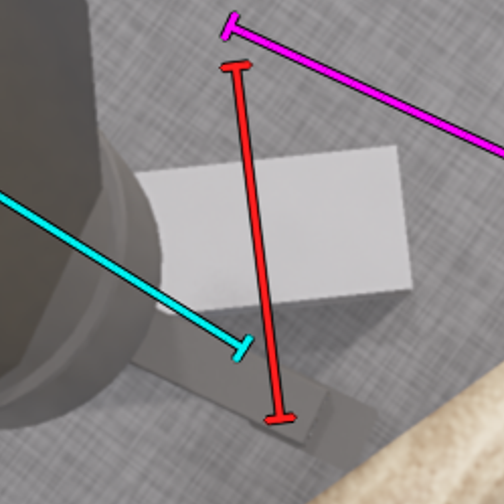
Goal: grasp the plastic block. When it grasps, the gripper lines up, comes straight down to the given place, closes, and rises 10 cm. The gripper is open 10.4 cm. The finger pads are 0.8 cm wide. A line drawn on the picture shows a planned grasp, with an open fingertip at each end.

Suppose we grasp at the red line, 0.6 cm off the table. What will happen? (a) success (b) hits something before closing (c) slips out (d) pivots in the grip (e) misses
a
